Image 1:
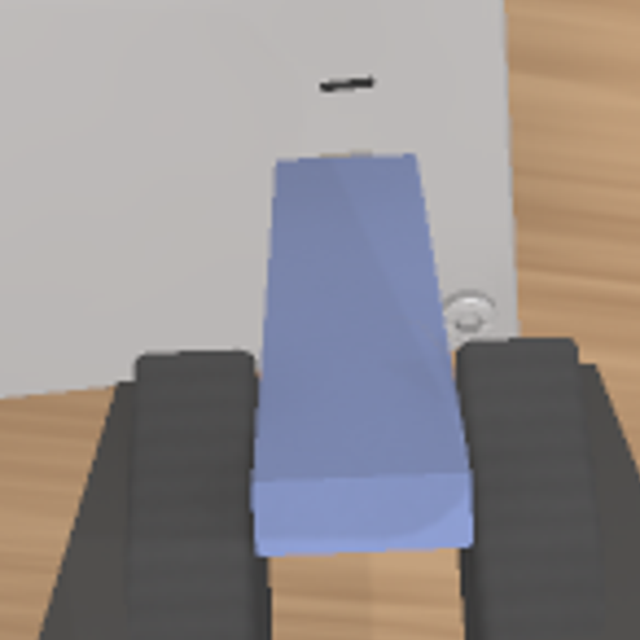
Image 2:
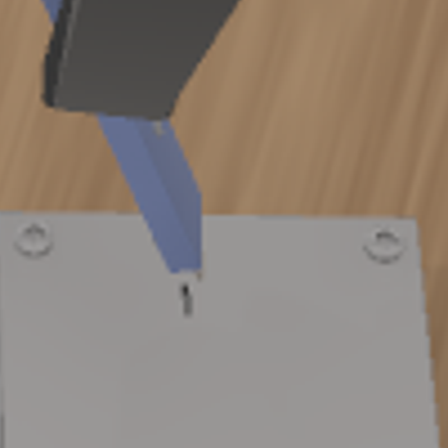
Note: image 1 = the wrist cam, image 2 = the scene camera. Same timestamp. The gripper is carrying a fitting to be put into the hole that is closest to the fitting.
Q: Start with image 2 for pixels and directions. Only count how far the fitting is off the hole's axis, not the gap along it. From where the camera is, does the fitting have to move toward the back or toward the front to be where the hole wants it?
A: back
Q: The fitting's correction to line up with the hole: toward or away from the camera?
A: Away
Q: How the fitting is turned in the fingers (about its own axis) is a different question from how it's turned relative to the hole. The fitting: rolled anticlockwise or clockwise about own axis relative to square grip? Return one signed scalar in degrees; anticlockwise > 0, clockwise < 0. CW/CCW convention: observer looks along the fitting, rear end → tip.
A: 0
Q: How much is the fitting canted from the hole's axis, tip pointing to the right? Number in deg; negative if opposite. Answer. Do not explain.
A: +20
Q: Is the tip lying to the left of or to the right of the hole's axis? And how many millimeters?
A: right, 0.9 mm
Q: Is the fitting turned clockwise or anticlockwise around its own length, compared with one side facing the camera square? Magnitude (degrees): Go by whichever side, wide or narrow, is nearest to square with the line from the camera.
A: Can't tell exactly from this view: probably between 53° clockwise and 17° clockwise. I'd look again from closer, or from another side.
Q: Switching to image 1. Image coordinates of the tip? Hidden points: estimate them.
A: [346, 156]
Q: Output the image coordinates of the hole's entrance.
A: [347, 84]
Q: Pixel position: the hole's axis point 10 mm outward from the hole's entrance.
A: [354, 144]
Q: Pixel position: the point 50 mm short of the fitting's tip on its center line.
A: [354, 338]
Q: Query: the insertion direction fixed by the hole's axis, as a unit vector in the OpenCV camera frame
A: [-0.07, -0.71, 0.70]
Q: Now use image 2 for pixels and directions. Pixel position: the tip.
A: [200, 266]
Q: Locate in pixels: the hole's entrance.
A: [186, 300]
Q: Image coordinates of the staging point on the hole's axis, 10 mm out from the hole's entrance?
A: [194, 263]
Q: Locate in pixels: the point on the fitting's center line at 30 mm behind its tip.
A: [150, 156]
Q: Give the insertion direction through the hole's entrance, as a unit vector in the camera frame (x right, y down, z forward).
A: [0.02, 0.51, 0.86]
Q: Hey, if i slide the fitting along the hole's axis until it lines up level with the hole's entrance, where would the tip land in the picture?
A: [191, 305]
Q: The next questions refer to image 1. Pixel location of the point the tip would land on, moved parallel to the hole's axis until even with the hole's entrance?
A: [339, 92]
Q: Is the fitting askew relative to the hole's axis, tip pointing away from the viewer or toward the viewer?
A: away
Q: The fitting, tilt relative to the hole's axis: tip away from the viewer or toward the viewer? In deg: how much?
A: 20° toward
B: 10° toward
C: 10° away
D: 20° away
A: D
